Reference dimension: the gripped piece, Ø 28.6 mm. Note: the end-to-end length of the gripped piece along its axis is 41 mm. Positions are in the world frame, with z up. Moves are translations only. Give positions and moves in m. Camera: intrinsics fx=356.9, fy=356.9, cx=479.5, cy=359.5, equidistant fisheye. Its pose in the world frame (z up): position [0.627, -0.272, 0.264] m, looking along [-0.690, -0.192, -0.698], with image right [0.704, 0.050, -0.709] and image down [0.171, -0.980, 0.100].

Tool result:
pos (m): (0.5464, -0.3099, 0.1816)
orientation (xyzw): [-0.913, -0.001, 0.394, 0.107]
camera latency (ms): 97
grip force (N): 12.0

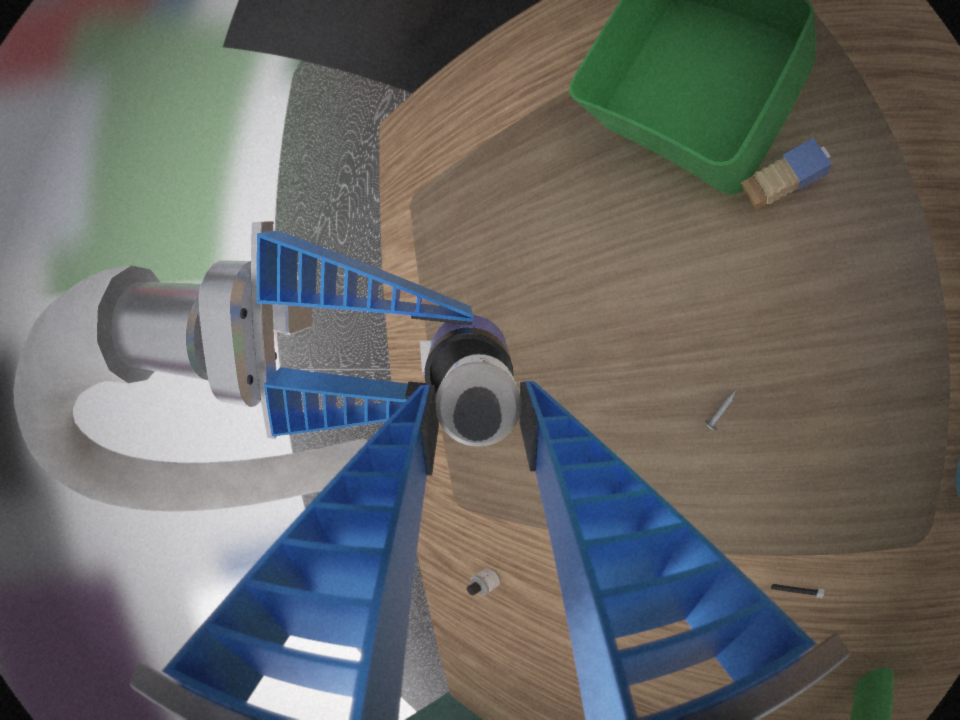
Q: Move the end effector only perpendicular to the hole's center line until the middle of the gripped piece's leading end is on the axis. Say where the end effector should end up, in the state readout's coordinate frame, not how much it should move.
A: (0.5435, -0.3104, 0.1846)

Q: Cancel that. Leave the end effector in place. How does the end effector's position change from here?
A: (0.0000, 0.0000, 0.0000)
